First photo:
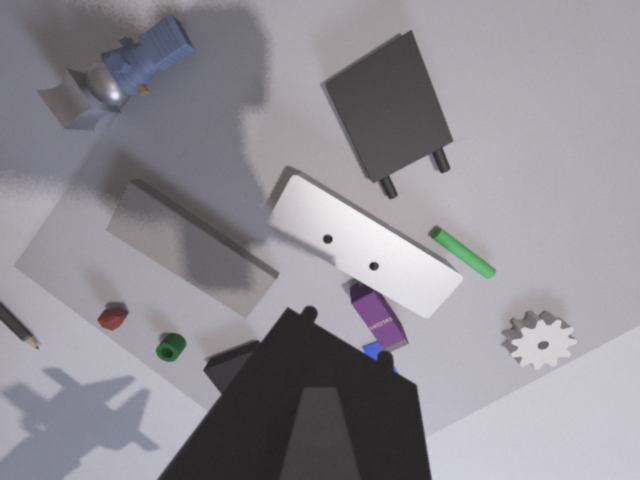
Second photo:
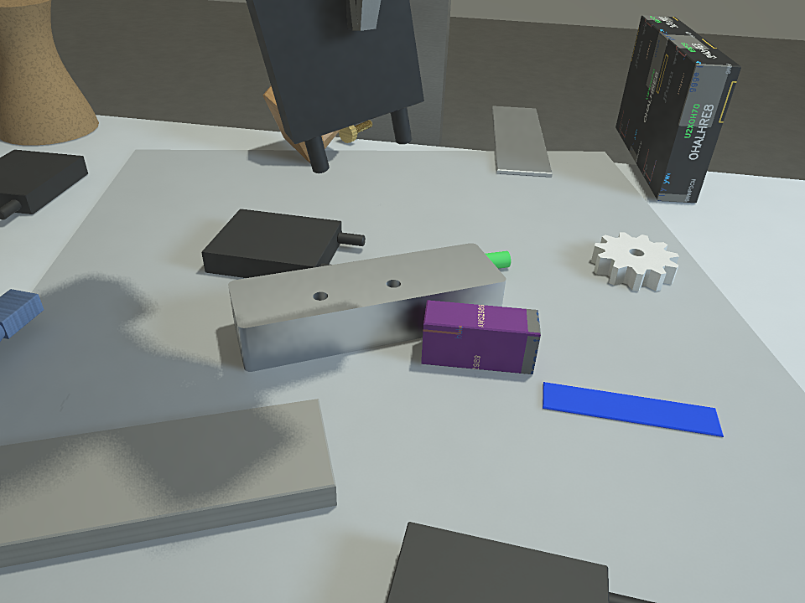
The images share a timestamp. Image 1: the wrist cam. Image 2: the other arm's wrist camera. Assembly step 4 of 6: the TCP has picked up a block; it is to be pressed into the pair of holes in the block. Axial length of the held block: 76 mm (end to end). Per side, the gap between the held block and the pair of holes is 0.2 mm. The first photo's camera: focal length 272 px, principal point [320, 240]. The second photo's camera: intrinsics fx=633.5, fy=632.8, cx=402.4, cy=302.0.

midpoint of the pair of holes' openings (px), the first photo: [351, 252]
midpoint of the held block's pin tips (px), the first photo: [347, 333]
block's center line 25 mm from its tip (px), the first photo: [337, 377]
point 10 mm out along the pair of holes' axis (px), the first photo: [351, 259]
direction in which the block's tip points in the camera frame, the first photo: [0.22, -0.21, 0.95]
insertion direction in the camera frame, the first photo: [0.06, -0.33, 0.94]
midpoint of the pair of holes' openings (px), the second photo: [357, 289]
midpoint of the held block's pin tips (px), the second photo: [363, 155]
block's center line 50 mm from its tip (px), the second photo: [332, 16]
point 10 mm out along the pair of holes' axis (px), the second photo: [357, 271]
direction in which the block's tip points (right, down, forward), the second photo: [0.16, 0.77, 0.61]
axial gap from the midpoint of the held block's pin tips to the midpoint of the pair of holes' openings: 0.0670 m
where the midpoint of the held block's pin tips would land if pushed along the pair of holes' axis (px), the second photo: [364, 300]
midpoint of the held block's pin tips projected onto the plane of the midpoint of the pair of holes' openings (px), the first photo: [344, 264]

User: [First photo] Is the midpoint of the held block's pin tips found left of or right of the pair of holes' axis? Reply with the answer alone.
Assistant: left

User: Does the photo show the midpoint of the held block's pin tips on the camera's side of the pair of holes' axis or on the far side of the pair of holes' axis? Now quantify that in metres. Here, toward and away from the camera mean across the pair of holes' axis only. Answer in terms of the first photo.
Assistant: far side, 0.0075 m

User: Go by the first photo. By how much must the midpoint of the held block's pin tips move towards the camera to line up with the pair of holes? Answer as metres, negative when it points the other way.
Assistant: +0.0075

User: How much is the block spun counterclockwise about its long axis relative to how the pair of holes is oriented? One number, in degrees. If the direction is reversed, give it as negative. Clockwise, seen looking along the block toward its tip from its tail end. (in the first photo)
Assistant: +4

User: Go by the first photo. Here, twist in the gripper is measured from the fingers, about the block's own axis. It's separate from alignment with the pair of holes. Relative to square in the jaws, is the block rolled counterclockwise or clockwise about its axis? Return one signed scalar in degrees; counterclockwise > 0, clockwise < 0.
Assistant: -28

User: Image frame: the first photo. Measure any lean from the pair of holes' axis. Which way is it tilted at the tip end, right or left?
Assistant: right

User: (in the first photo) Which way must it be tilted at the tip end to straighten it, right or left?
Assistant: left

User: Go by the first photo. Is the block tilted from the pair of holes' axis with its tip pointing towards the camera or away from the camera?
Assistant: away

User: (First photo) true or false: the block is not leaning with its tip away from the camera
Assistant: false
